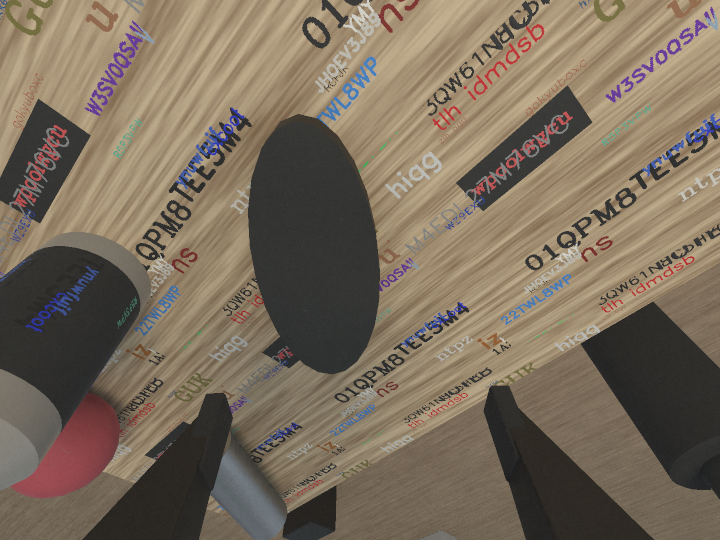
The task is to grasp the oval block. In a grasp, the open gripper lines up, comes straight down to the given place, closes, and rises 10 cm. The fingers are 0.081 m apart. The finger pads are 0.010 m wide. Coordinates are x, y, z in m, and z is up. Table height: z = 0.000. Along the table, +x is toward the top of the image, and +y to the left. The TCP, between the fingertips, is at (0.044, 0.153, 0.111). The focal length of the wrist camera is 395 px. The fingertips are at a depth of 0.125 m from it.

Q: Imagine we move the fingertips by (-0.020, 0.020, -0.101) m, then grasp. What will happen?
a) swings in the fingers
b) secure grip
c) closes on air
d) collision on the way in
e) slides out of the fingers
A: b

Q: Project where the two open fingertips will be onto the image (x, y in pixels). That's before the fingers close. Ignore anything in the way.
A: (245, 273) and (391, 269)

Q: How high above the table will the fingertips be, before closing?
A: 0.009 m

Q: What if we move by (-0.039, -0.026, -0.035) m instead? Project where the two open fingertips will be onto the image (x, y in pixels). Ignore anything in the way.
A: (324, 392) and (505, 387)

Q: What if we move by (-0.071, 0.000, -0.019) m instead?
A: (269, 467) and (445, 462)

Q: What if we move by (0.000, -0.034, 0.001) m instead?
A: (338, 404) and (593, 397)

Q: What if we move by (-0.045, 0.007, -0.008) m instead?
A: (237, 460) and (441, 454)
